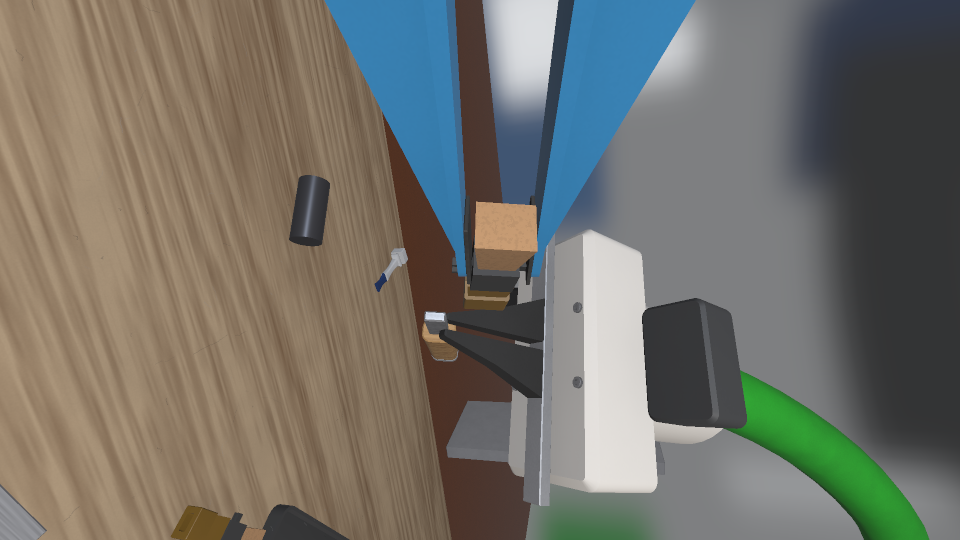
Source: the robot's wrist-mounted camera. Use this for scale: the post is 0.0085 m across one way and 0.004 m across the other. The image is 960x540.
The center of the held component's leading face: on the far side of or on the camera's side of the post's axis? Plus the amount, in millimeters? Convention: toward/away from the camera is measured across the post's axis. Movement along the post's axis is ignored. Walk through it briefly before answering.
Leading end at x=483, y=295, post at x=434, y=316
Gap along the axis ≈ 2.0 mm
Pushed straight on, it lands at x=483, y=296
Its miss has a component of 16.8 px away from the camera
Scale that way ≈ 2.44 px/mm
Offset = 16.8 / 2.44 = 6.9 mm
Answer: far side, 6.9 mm

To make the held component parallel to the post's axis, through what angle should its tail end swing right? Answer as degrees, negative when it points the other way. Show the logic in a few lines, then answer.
Leading end at x=483, y=295
50 mm back along its center line: x=500, y=245
If it were straight, that would be at x=491, y=244
The difference has a component of 8.4 px right
At about 3.54 px/mm, that's 8.4 / 3.54 = 2.4 mm
Its tail end leans asin(2.4 / 50) = 3° that way, so its leading end points left
Answer: -3

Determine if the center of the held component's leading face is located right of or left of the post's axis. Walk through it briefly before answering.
Leading end at x=483, y=295, post at x=434, y=316
Gap along the axis ≈ 2.0 mm
Pushed straight on, it lands at x=483, y=296
Its miss has a component of 49.6 px right
Scale that way ≈ 2.52 px/mm
Offset = 49.6 / 2.52 = 19.7 mm
Answer: right

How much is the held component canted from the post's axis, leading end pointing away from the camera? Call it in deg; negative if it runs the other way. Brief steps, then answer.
Leading end at x=483, y=295
50 mm back along its center line: x=500, y=245
If it were straight, that would be at x=491, y=244
The difference has a component of 0.8 px towards the camera
At about 3.26 px/mm, that's 0.8 / 3.26 = 0.2 mm
Its tail end leans asin(0.2 / 50) = 0° that way
Answer: 0
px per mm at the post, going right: 2.6
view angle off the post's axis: 14 degrees
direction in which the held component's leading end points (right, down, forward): [-0.08, 0.36, 0.93]
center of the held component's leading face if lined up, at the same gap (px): x=434, y=315
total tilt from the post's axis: 3 degrees
